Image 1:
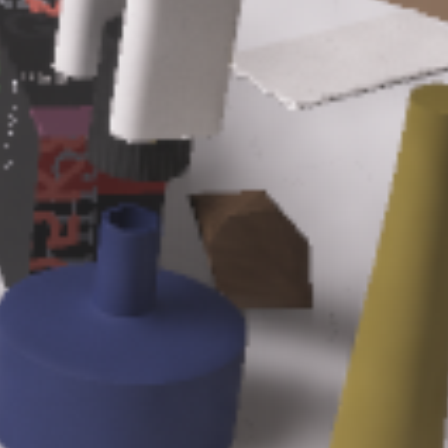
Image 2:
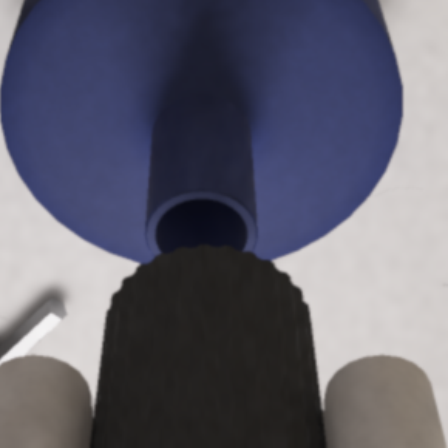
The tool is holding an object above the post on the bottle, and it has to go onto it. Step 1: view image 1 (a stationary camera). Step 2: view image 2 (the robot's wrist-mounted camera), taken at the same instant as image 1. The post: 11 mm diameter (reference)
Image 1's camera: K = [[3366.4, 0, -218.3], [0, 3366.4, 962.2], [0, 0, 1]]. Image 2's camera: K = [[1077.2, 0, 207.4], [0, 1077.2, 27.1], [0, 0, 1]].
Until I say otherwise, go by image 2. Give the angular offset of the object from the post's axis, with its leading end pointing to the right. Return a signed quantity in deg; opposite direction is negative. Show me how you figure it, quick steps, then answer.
Leading end at (208, 327)
10 mm back along its center line: (208, 415)
If it were straight, that would be at (209, 419)
The difference has a component of 0.7 px to the left
At about 12.65 px/mm, that's 0.7 / 12.65 = 0.1 mm
Its rear end leans asin(0.1 / 10) = 1° that way, so its leading end points to the right
Final answer: +1
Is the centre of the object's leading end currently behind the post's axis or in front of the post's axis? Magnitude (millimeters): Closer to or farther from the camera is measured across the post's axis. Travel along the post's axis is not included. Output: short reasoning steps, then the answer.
Image 2: leading end at (208, 327), post at (201, 235)
Image 1: leading end at (137, 159), post at (132, 218)
Let g be the gap along the axis, d the offset away from image 2's camera, and s the offset to the right in image 2
s ≈ 0.6 mm
In image 2 it looks 7.9 mm out along the axis: 0.64 g + 0.77 d = 7.9
In image 1 it looks 10.1 mm out along the axis: 0.9 g - 0.19 d - 0.4 s = 10.1
Solving: g = 11.6 mm, d = 0.6 mm
Final answer: 0.6 mm behind
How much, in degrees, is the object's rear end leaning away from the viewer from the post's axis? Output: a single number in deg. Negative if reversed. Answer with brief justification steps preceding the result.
Leading end at (208, 327)
10 mm back along its center line: (208, 415)
If it were straight, that would be at (209, 419)
The difference has a component of 3.8 px toward the viewer
At about 8.82 px/mm, that's 3.8 / 8.82 = 0.4 mm
Its rear end leans asin(0.4 / 10) = 2° that way, so its leading end points away from the viewer
Final answer: -2
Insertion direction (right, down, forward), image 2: [-0.01, -0.49, 0.87]
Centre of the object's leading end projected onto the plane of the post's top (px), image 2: (207, 239)
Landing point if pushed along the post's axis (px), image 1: (130, 220)
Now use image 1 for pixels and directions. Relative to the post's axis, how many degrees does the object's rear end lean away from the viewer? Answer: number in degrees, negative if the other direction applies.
+1
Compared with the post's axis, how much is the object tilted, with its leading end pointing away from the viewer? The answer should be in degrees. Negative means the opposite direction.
-1
